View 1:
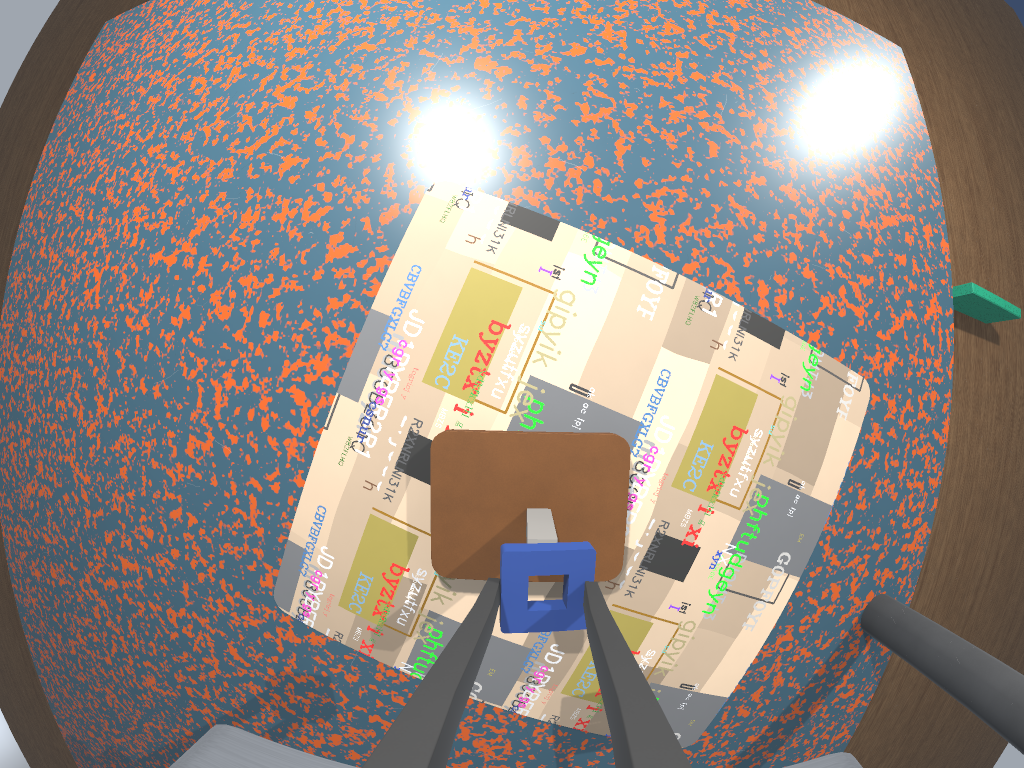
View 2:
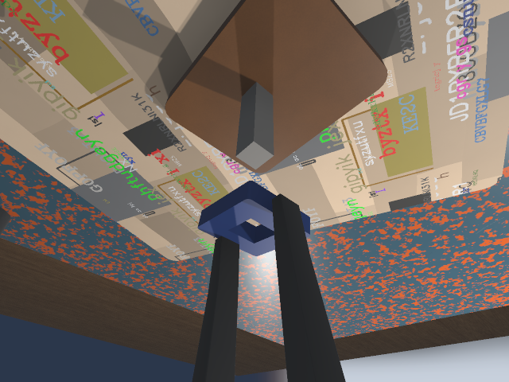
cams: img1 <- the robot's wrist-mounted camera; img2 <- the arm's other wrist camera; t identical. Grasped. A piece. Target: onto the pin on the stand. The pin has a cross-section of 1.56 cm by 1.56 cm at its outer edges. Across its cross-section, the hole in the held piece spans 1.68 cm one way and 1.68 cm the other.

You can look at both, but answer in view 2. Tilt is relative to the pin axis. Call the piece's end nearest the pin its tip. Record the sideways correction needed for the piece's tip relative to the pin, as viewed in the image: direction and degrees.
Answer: Left, 4.3°
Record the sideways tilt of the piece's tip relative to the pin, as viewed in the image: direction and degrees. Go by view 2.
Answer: Right, 4.3°
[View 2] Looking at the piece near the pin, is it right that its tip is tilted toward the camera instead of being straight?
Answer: Yes
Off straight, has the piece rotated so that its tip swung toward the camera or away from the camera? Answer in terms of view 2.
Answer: Toward the camera
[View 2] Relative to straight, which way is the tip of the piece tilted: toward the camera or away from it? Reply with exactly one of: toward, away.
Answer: toward
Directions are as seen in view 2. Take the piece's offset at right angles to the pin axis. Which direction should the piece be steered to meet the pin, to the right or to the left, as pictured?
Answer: It should be steered to the left.
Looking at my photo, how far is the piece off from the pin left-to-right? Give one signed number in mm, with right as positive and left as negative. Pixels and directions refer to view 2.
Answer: +1.3 mm
